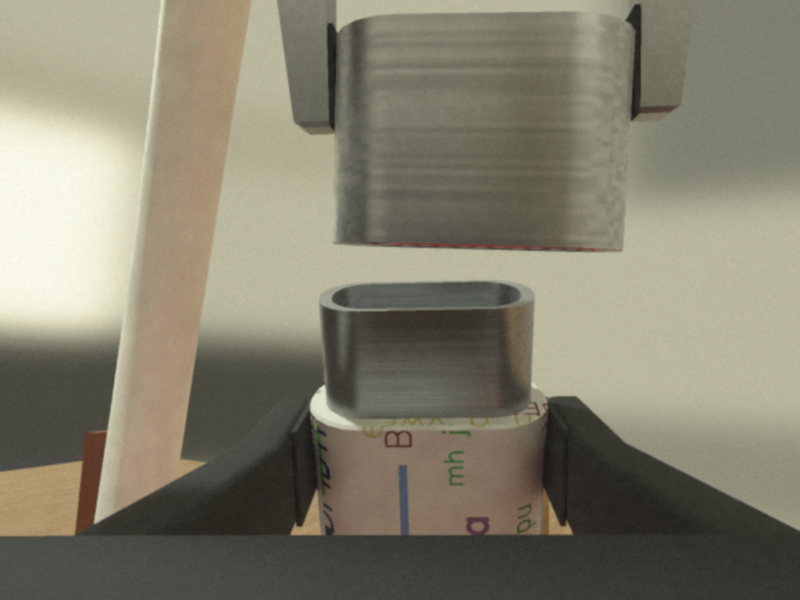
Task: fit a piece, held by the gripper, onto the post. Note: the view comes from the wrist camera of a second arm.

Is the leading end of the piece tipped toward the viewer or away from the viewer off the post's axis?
toward
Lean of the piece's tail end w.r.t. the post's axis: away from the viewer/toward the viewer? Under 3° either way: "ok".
away
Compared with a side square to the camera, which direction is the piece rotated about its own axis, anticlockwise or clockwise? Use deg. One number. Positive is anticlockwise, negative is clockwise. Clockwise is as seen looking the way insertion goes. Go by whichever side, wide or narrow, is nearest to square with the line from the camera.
1
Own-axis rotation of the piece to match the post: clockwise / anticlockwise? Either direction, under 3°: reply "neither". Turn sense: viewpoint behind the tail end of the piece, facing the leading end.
anticlockwise
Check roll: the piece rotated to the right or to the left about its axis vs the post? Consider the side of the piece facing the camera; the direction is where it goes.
left
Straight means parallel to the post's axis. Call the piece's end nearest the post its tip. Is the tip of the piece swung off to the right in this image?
No.
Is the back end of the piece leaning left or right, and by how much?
Right, 2°
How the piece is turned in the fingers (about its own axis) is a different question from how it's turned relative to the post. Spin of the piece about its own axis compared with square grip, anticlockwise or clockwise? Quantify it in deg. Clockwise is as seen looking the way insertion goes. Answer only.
0°
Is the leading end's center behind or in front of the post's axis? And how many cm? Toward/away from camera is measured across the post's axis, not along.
in front, 1.1 cm
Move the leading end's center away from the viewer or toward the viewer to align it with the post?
away
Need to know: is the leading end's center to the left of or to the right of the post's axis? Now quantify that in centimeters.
right, 0.8 cm
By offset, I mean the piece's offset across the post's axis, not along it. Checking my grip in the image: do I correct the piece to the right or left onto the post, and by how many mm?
Left, 8 mm
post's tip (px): (425, 294)
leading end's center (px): (473, 248)
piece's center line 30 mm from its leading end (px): (481, 57)
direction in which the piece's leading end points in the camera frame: [-0.03, 1.00, 0.07]
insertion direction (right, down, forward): [0.03, 0.95, 0.31]
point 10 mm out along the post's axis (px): (424, 241)
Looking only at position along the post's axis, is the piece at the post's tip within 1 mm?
no
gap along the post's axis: 1.1 cm
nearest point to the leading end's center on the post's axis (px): (424, 234)
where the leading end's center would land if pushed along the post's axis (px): (473, 313)
